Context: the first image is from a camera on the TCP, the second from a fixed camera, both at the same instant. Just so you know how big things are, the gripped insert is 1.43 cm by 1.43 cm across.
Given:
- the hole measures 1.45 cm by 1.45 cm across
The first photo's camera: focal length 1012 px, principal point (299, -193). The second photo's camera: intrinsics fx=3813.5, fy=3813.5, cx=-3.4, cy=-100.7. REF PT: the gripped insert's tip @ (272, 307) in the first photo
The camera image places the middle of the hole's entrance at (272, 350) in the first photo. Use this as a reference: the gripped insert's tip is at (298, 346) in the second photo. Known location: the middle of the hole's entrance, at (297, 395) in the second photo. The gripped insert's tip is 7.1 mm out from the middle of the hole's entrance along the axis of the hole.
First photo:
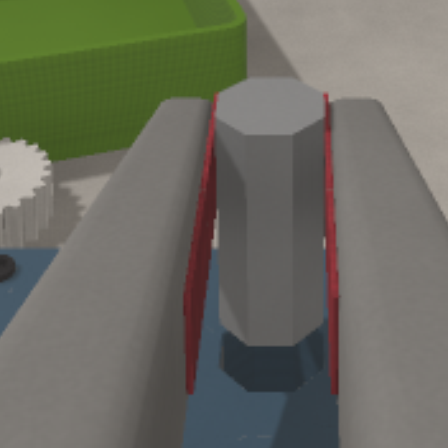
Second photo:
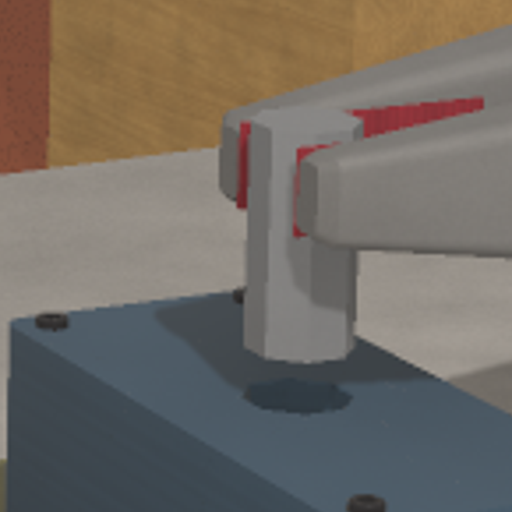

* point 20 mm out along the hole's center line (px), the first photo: (271, 228)
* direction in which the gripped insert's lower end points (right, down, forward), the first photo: [0.00, 0.97, 0.25]
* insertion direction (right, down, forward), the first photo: [0.00, 0.97, 0.25]
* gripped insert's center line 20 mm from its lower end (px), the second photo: (303, 204)
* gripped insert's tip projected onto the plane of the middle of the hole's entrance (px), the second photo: (297, 395)
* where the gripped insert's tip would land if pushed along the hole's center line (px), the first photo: (272, 349)
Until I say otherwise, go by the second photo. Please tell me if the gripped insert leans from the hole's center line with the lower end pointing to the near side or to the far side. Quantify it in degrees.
0°
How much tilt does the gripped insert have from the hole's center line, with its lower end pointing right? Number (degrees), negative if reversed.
0
